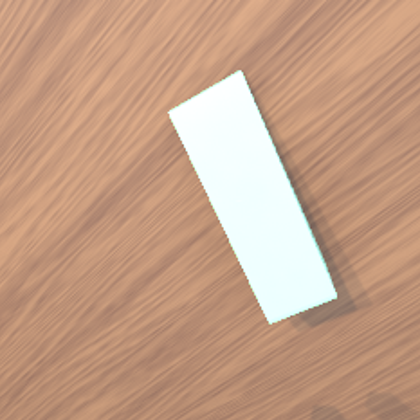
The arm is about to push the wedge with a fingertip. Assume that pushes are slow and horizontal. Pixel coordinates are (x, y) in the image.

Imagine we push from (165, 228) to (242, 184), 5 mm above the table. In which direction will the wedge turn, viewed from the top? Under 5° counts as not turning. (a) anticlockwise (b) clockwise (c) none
b
